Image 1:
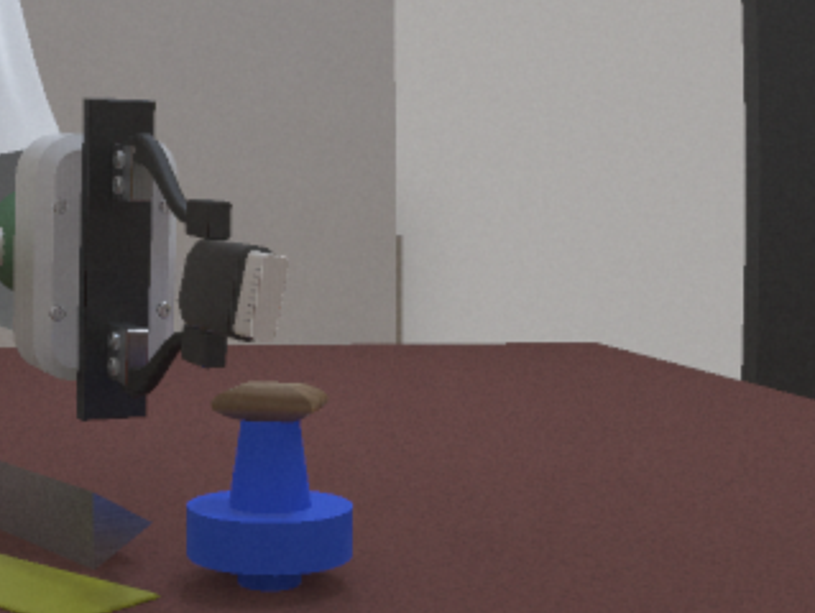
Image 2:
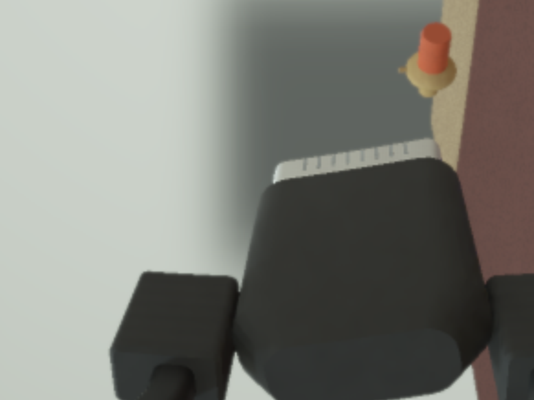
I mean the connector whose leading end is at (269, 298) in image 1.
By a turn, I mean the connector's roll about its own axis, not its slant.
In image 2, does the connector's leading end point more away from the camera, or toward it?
Away

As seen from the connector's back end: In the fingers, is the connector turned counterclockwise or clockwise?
Counterclockwise

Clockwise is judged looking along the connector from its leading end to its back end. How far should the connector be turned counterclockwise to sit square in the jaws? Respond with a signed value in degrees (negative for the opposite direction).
+10.1

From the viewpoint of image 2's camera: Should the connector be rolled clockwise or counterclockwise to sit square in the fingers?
Clockwise
